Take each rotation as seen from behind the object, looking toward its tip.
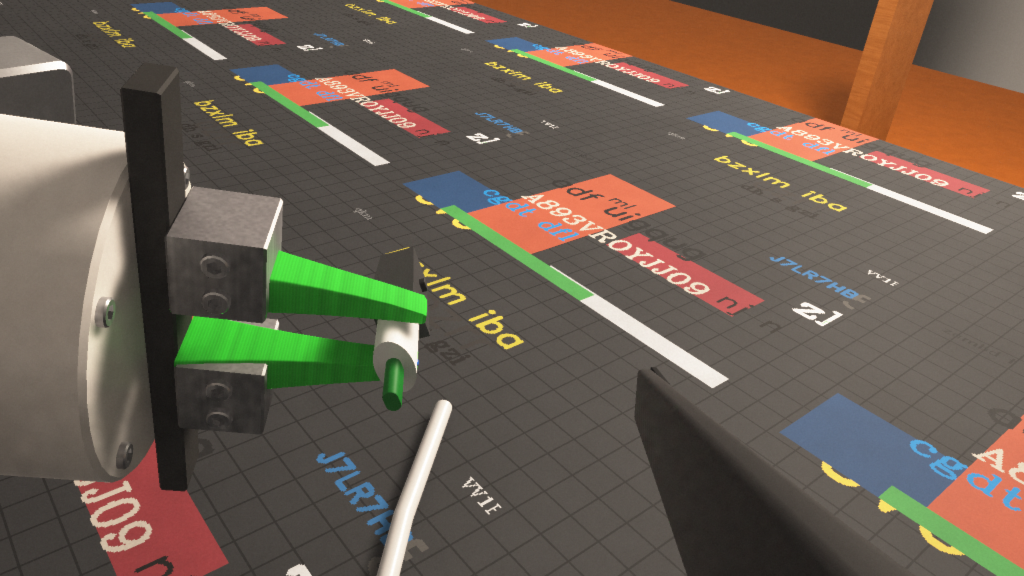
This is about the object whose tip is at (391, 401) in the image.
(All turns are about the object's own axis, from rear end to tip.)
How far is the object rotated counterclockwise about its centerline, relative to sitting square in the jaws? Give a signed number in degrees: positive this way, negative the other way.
-25
